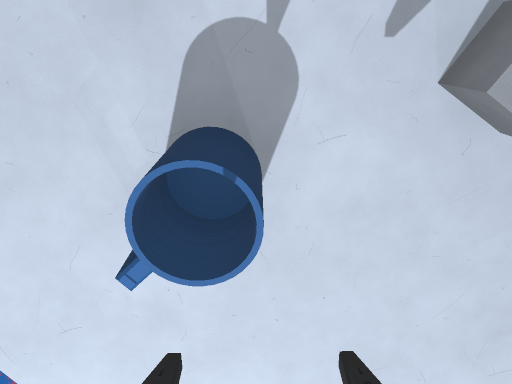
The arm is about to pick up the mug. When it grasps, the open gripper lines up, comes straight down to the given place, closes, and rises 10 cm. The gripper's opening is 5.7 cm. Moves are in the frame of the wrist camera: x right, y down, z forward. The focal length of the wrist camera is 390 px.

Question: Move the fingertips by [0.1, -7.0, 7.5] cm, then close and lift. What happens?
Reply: It's held firmly, and lifts cleanly.

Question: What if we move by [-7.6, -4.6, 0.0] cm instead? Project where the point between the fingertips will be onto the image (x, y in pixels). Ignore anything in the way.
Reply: [52, 231]
